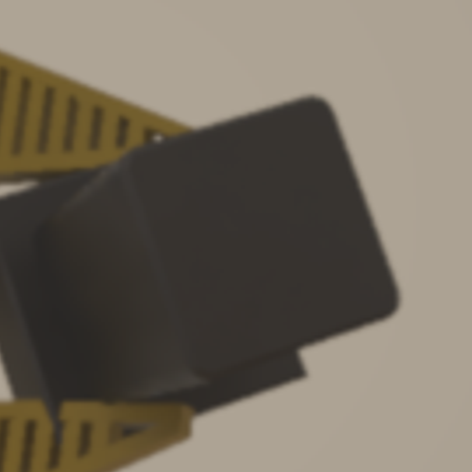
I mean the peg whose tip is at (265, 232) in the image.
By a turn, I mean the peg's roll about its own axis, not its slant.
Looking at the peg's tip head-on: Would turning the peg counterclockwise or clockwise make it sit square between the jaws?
Clockwise
